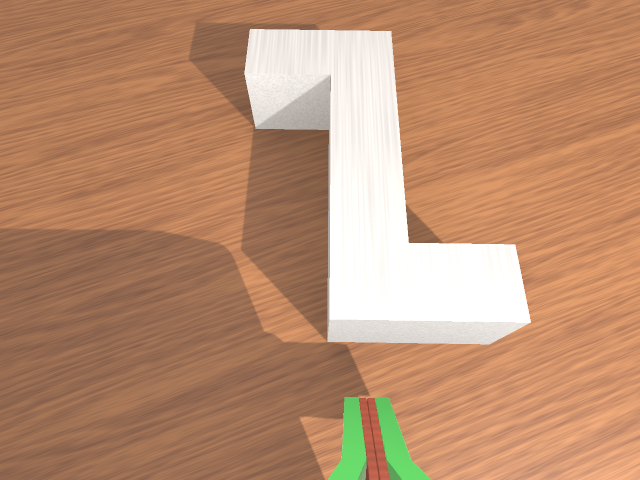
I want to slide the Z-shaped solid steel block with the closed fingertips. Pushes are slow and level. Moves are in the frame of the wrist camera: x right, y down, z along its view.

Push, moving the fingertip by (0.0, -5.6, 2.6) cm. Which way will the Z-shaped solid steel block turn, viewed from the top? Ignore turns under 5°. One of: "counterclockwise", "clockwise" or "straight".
straight

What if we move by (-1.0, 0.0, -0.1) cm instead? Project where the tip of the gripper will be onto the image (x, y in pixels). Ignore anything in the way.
(332, 417)

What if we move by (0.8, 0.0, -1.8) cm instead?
(401, 443)
